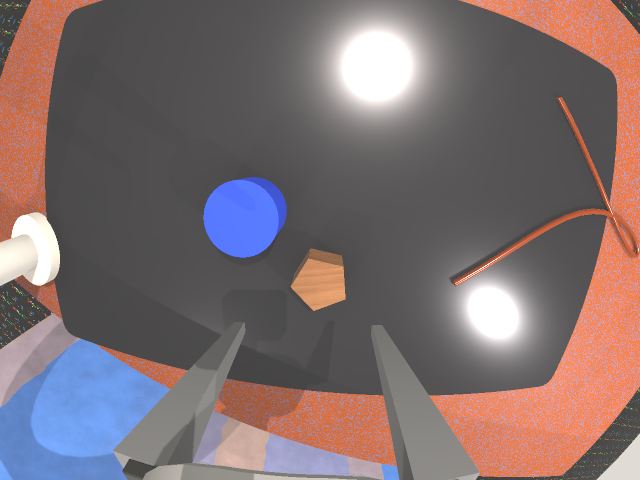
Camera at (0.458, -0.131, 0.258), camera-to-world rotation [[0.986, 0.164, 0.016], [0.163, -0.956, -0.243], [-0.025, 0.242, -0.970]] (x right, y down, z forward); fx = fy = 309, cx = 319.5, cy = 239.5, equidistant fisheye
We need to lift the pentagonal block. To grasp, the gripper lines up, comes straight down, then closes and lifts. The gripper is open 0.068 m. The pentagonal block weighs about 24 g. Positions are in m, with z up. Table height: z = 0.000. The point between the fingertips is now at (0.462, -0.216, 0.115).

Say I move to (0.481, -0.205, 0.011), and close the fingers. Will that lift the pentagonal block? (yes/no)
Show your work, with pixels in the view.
Open fingertips: (299, 257) and (380, 257)
Their height above the table: 0.011 m
Way in: clear.
The fingers overlap it by 0.018 m from their tips.
They meet a corner or a slope.
That's too steep for friction to hold.
Answer: no

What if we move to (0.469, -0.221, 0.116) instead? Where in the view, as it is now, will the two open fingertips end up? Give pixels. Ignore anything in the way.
(256, 337) and (382, 339)

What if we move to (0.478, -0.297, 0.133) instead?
(258, 447) and (366, 450)

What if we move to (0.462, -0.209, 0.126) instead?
(240, 325) and (377, 328)

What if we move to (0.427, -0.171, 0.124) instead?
(179, 239) and (319, 241)
